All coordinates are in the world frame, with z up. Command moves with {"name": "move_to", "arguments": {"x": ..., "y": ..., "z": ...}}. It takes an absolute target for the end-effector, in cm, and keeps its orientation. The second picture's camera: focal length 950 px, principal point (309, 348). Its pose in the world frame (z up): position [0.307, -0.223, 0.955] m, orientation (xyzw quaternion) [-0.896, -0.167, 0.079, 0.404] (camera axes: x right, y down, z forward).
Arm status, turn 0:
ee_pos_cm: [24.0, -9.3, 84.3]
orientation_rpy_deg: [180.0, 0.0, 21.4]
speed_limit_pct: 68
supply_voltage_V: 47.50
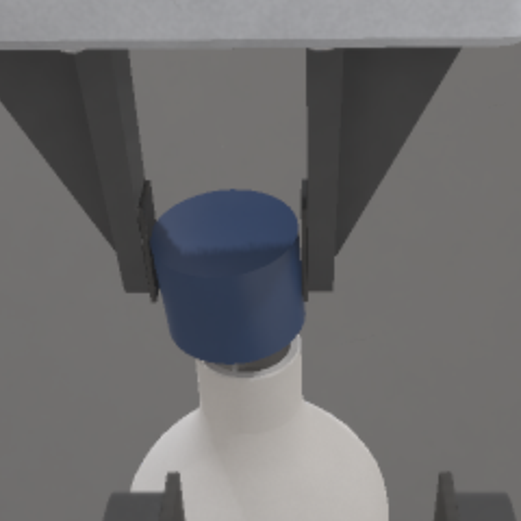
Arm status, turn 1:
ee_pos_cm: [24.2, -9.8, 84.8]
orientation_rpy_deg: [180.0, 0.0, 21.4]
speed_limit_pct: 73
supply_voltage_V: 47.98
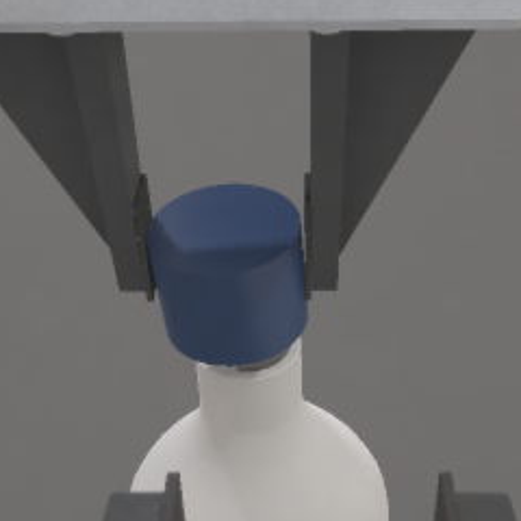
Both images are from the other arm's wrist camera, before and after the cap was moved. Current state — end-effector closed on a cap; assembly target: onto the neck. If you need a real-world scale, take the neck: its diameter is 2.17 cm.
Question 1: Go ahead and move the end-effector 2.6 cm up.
{"name": "move_to", "arguments": {"x": 24.2, "y": -9.8, "z": 87.4}}
